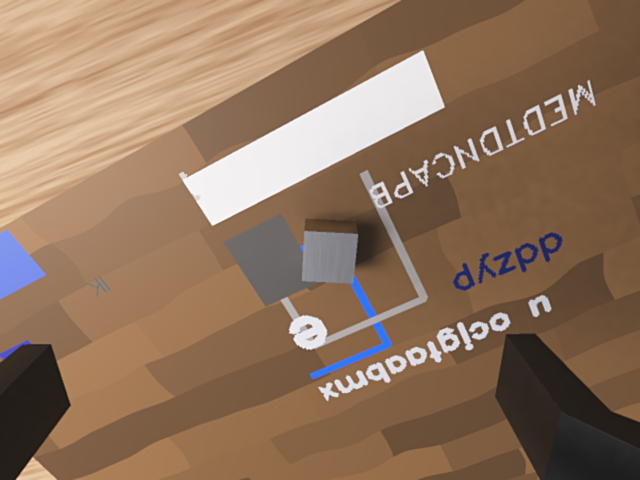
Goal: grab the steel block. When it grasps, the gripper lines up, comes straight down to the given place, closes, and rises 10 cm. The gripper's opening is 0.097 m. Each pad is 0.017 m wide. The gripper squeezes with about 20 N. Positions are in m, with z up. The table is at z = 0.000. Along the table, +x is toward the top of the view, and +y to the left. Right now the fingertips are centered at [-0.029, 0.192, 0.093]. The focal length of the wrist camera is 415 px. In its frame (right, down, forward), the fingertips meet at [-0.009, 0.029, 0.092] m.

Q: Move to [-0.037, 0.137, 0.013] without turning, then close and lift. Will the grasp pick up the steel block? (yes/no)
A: no
